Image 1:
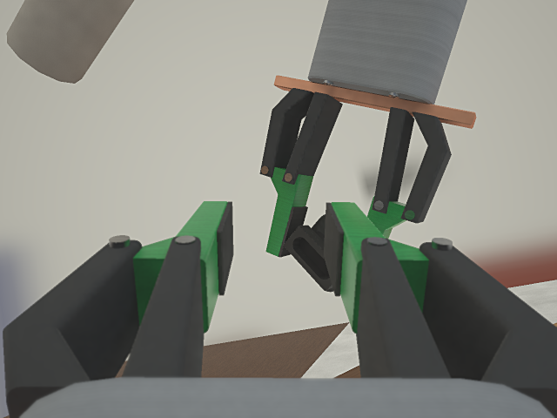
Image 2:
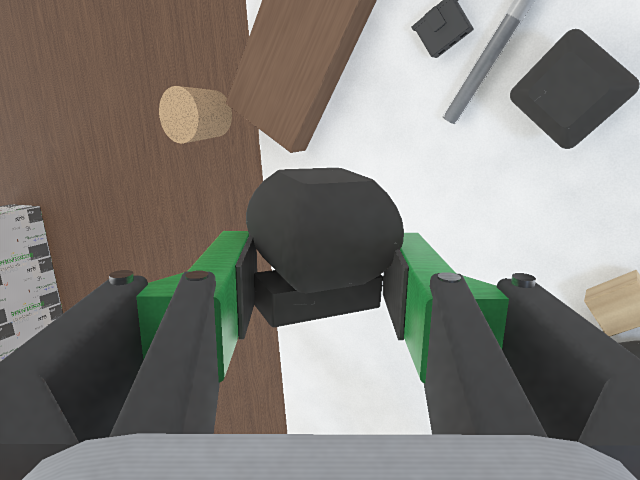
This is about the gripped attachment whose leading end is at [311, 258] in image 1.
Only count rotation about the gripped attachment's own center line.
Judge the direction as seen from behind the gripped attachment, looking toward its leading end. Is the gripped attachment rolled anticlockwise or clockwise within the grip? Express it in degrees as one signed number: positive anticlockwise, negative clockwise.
26
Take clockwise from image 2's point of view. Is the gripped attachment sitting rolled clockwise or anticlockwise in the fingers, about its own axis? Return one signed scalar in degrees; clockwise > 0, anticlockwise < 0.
-26
